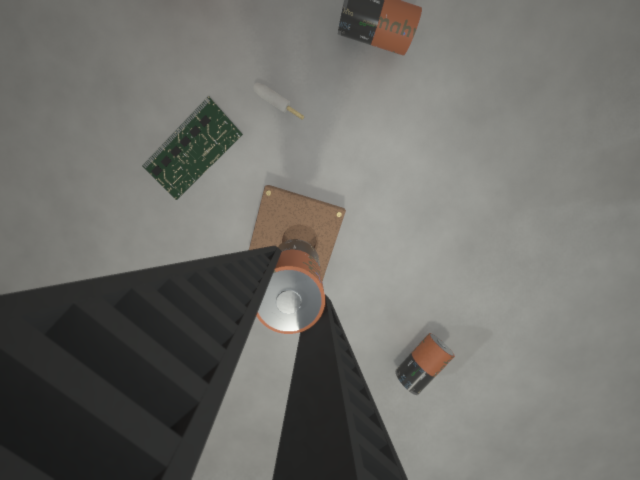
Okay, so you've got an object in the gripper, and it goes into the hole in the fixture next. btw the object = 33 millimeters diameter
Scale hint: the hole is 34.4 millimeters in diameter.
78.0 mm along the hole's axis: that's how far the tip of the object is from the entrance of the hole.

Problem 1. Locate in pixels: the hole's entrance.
(299, 242)
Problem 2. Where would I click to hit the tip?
(295, 262)
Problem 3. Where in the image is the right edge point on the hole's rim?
(316, 242)
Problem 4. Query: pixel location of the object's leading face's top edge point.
(294, 239)
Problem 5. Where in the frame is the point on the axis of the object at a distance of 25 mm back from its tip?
(293, 274)
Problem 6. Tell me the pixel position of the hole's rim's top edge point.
(298, 225)
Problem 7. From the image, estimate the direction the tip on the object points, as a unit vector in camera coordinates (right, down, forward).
[-0.05, -0.18, 0.98]
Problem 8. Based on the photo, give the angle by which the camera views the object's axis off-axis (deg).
17
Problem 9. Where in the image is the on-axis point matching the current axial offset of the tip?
(289, 270)
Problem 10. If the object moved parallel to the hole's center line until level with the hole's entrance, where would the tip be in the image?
(303, 235)
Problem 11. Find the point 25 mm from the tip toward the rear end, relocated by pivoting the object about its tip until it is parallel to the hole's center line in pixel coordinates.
(291, 276)
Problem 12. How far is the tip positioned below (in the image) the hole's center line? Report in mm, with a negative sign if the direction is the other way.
-6
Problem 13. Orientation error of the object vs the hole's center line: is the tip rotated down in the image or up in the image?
down
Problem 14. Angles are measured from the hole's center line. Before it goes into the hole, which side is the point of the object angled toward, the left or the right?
It's angled toward the left.
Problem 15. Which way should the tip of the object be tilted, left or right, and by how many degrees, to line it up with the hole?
Right, 3 degrees
